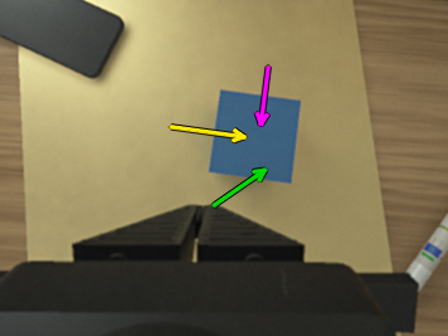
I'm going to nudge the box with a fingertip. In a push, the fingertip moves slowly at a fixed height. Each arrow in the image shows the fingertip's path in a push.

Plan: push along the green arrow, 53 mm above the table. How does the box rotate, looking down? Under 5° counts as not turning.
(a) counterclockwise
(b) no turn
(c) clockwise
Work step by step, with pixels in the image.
The push goes from (214, 205) to (264, 170).
In the image, it goes mostly right.
The center of mass is at (251, 139).
The push's line passes below the center of mass.
Pushing right, below the center of mass, turns it counterclockwise.
Answer: a
